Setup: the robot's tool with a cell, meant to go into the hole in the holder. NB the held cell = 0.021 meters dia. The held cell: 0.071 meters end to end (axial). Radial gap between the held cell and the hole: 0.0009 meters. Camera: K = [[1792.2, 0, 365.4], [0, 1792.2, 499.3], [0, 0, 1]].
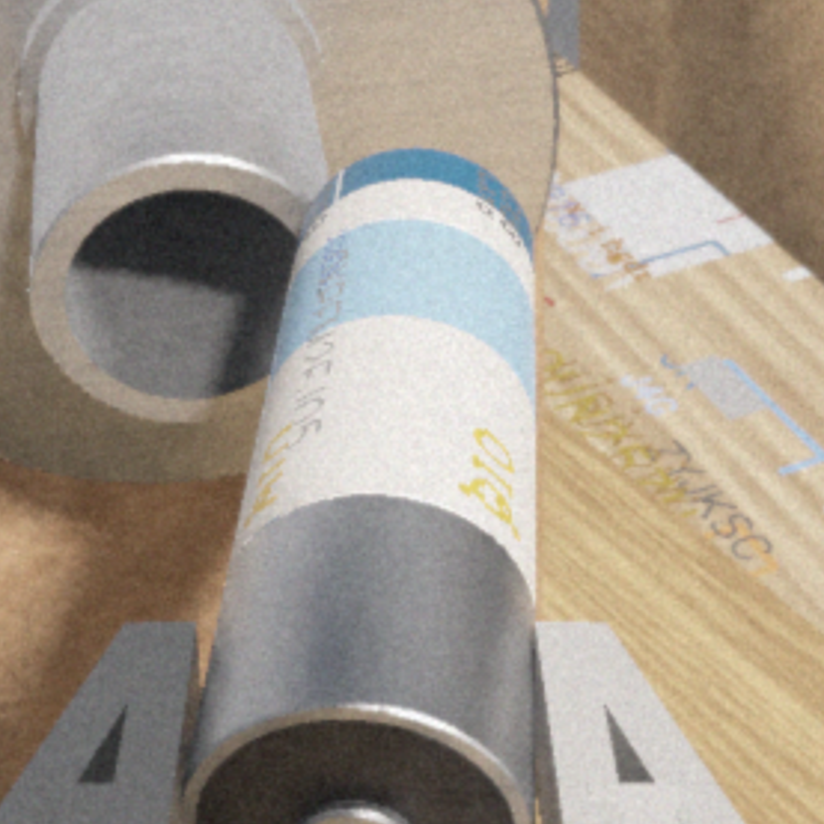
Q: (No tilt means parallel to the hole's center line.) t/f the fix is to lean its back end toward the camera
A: false
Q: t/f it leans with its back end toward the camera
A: true
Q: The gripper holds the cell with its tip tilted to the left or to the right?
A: The tip is tilted to the right.
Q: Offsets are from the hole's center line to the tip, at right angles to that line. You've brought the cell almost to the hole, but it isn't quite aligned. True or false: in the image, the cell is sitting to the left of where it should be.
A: False
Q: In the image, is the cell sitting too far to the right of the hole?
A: Yes
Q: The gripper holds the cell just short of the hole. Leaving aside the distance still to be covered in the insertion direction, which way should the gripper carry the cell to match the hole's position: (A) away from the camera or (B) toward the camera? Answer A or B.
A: A
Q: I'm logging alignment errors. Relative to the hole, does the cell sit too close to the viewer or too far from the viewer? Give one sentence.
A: It sits too close to the viewer.
